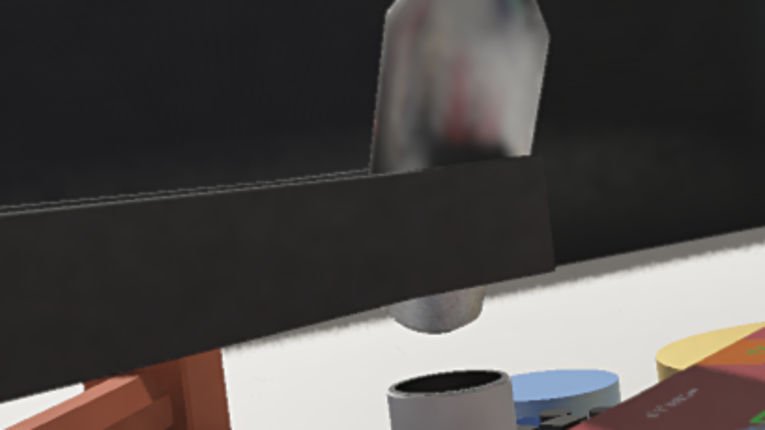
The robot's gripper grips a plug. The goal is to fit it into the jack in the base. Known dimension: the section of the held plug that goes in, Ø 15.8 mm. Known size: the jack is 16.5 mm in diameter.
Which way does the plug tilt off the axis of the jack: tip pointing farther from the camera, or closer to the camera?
Farther
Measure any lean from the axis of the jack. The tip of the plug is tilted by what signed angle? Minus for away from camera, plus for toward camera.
-26°
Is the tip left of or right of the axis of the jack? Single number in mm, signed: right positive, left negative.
-1.8
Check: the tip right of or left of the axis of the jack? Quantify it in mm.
Left, 1.8 mm
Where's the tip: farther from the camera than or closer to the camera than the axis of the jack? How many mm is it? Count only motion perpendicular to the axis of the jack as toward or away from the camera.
Closer, 2.8 mm
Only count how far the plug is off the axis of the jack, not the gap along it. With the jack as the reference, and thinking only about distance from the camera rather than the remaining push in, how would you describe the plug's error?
Closer to the camera than the target
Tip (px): (428, 313)
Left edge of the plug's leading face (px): (391, 311)
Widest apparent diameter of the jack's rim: 108 px
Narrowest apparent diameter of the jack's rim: 19 px
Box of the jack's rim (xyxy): [394, 370, 502, 393]
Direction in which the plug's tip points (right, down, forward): [-0.12, 0.88, 0.47]
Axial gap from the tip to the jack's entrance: 11.0 mm
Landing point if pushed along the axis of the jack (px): (436, 386)
